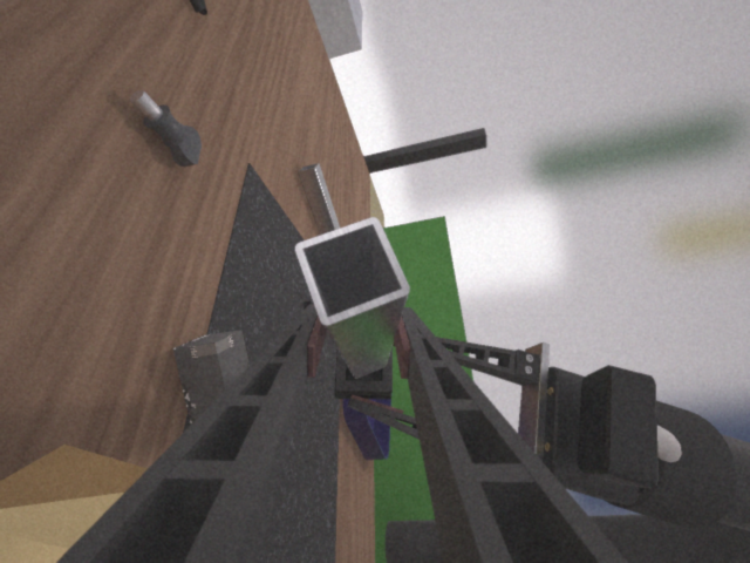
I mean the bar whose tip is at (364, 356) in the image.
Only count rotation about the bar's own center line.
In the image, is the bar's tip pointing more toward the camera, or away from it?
away

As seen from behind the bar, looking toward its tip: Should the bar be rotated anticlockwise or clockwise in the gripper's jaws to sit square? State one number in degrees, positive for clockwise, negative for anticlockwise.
23

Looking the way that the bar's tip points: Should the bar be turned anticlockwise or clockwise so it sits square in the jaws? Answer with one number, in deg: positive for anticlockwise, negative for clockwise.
-23

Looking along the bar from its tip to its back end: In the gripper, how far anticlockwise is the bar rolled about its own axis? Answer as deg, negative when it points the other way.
-23

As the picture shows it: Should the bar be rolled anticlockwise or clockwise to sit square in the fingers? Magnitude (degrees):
23° clockwise
